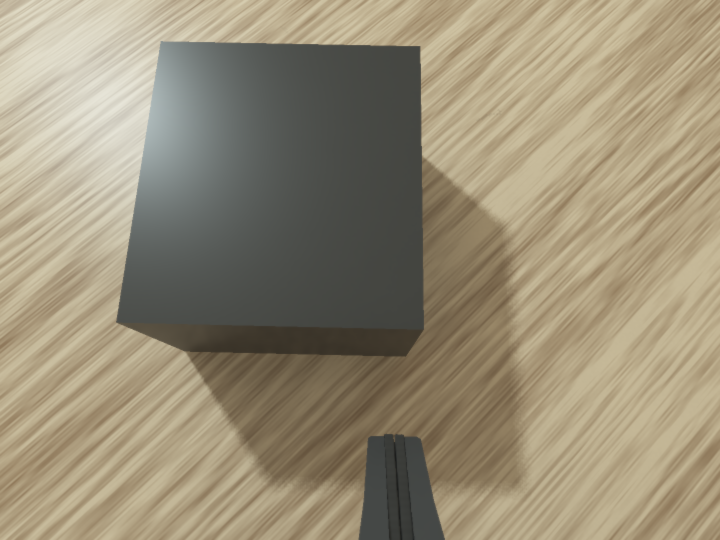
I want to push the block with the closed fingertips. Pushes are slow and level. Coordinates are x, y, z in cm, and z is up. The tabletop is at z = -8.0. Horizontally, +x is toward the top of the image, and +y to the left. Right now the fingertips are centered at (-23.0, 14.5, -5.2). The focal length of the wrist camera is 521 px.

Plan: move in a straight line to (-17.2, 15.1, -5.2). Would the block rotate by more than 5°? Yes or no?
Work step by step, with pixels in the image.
The push goes from (393, 449) to (363, 165).
In the image, it goes mostly up.
The center of mass is at (293, 211). Projected to the push's height, it's at (287, 194).
The push's line passes right of the center of mass.
Pushing up, right of the center of mass, turns it counterclockwise.
Answer: Yes

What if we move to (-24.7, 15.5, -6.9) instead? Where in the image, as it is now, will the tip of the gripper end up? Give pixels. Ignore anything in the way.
(342, 529)

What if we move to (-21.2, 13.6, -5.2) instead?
(439, 349)

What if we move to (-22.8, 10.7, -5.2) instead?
(601, 438)

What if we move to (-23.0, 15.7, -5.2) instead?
(333, 449)

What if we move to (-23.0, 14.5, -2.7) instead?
(404, 458)
